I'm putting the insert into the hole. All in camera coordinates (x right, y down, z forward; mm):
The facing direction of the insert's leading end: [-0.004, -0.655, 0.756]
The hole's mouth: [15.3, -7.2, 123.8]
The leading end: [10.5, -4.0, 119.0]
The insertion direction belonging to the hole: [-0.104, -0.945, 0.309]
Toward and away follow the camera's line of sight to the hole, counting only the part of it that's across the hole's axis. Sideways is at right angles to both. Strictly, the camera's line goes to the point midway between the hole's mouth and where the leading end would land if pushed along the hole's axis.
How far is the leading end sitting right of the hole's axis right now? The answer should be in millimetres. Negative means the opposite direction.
-4.6
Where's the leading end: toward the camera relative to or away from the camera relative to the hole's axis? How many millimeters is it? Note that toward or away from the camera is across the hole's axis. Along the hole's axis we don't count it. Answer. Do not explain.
Toward, 4.3 mm
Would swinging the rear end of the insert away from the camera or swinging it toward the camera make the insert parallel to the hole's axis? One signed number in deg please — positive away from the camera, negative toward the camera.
31
